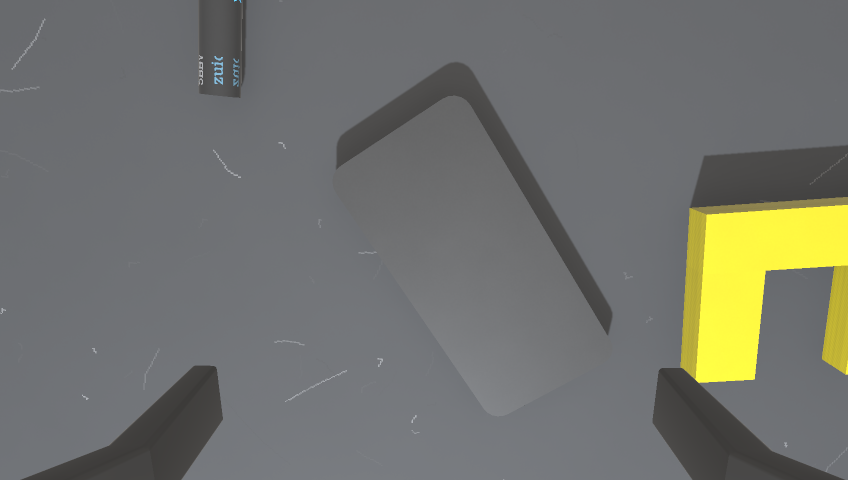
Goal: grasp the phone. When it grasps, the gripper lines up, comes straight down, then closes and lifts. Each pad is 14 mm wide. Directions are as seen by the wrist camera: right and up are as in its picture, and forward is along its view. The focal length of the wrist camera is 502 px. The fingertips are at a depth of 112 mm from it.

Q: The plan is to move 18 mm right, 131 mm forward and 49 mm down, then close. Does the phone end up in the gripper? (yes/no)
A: no

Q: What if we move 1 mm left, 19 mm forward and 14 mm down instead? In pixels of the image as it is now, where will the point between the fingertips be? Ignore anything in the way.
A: (431, 426)

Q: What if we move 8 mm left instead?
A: (400, 393)
